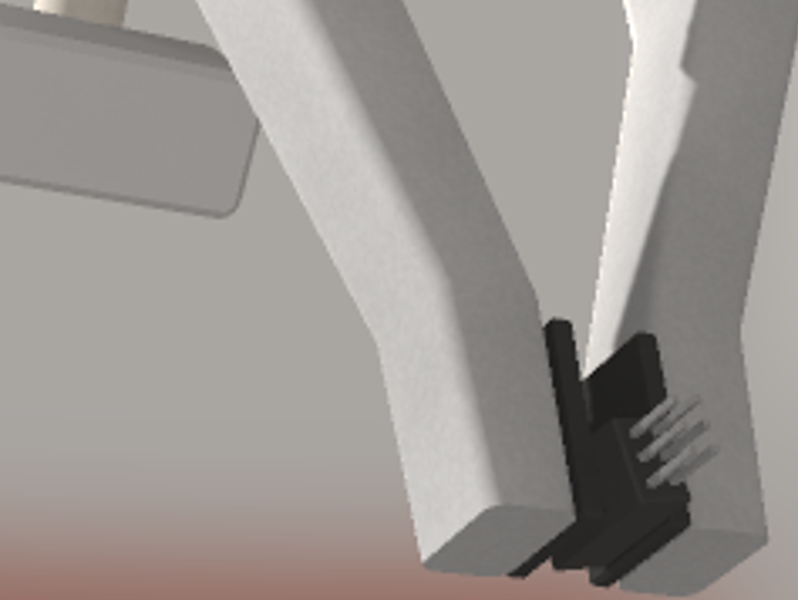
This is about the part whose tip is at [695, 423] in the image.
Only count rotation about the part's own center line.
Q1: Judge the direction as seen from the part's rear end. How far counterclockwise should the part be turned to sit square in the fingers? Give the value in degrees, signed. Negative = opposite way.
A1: 10
